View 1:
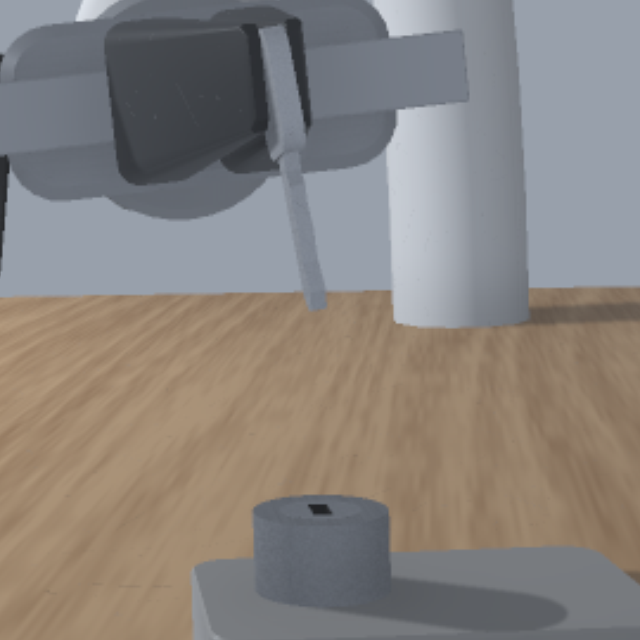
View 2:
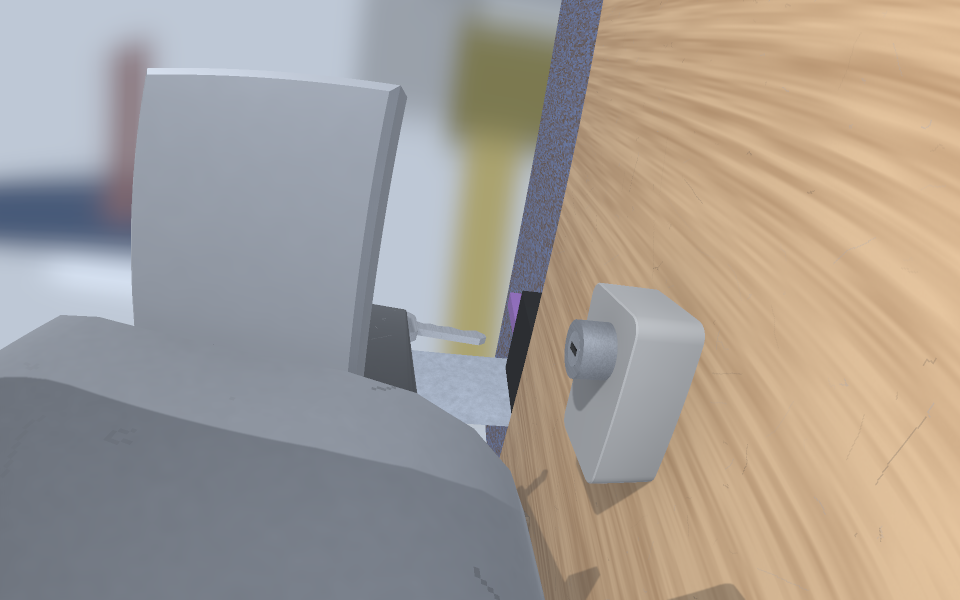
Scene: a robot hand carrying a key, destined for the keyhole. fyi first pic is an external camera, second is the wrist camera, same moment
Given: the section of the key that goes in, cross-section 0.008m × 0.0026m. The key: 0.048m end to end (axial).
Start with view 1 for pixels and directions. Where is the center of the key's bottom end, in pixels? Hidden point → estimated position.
(318, 309)
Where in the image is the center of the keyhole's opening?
(320, 509)
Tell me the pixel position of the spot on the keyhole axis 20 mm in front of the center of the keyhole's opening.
(317, 394)
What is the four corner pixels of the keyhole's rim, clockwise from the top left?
(307, 504), (326, 503), (333, 515), (314, 515)
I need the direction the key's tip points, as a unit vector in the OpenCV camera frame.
[0.18, 0.98, -0.07]
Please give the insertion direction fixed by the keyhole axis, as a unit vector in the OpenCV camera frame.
[0.04, 1.00, 0.08]
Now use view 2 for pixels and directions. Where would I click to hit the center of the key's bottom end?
(484, 339)
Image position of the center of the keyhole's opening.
(573, 348)
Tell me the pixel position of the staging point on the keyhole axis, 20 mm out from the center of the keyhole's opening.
(523, 344)
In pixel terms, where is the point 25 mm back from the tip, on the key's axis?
(420, 328)
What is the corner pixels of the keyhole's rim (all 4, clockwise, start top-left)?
(571, 340), (577, 349), (575, 357), (569, 348)
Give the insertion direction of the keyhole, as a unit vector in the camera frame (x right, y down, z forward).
[0.99, 0.10, 0.10]
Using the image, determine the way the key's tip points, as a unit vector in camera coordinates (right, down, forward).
[0.94, 0.18, 0.28]
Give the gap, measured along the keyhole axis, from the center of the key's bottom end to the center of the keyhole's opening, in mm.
35 mm
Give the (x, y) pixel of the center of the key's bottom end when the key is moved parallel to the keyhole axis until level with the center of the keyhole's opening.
(571, 346)
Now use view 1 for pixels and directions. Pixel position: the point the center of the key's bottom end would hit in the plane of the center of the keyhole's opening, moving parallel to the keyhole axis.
(323, 513)
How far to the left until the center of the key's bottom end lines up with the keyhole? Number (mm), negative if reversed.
1
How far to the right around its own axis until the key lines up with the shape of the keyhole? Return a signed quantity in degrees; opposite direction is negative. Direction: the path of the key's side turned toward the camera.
-1
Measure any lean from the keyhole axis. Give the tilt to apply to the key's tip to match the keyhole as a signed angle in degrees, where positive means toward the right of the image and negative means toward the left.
-9°
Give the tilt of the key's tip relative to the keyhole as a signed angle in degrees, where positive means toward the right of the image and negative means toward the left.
+9°
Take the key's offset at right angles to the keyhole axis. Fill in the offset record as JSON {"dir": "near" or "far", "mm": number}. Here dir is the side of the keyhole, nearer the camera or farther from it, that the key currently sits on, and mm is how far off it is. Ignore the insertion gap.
{"dir": "near", "mm": 3}
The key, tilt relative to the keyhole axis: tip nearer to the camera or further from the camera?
nearer
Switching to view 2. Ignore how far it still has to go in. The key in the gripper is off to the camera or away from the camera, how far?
Away from the camera, 3 mm.
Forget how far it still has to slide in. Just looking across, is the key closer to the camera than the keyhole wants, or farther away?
farther away
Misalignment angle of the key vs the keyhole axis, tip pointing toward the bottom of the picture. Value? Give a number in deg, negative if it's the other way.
4
